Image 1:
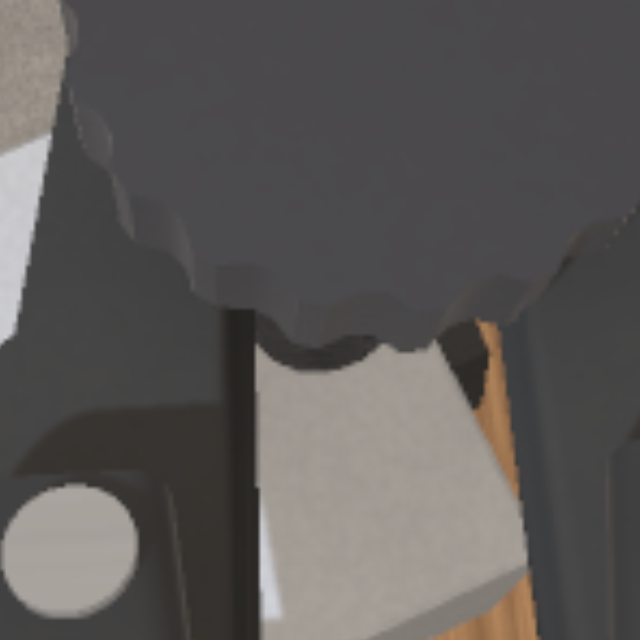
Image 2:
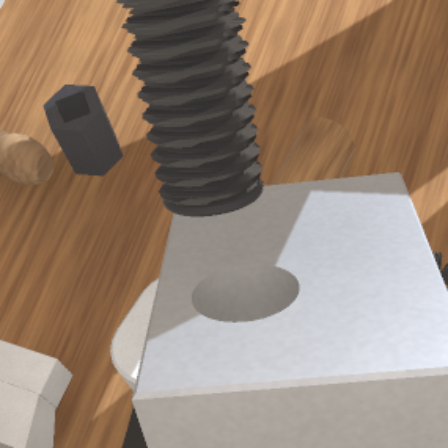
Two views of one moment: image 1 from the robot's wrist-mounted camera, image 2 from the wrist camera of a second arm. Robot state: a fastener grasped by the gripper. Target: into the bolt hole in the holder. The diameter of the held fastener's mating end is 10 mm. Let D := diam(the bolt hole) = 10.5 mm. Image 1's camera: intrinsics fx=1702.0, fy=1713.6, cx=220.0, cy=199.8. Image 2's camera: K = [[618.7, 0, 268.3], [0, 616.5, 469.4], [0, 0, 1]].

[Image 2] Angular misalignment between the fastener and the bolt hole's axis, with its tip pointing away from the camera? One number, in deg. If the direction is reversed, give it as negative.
-3
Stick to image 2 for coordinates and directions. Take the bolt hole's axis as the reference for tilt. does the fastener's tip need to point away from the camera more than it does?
yes
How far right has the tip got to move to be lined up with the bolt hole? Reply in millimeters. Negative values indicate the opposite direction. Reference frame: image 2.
2
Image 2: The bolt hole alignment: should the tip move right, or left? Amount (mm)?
2 mm right
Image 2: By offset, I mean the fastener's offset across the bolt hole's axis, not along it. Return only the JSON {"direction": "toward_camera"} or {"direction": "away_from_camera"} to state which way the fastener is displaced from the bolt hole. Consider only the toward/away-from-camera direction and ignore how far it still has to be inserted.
{"direction": "away_from_camera"}
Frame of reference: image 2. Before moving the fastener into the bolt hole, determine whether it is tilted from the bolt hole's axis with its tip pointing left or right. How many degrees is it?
0°
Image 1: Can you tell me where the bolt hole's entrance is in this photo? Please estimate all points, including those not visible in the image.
(246, 264)
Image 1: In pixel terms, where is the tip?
(317, 296)
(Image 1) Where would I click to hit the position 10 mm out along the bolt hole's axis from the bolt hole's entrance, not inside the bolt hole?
(243, 213)
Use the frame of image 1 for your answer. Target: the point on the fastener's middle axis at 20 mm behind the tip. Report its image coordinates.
(338, 196)
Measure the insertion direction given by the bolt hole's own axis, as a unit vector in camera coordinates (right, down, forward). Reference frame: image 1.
[0.03, 0.34, 0.94]
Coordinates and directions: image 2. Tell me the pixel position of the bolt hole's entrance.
(245, 291)
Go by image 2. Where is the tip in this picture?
(213, 197)
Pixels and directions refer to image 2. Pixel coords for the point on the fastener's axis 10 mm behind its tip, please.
(193, 75)
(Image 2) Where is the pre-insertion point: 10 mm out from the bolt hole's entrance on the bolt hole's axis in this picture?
(230, 186)
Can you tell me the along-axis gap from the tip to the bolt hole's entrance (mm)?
7
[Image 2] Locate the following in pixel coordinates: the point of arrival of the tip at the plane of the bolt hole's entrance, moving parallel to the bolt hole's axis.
(224, 264)
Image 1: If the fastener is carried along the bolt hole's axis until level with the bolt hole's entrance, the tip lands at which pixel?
(315, 326)
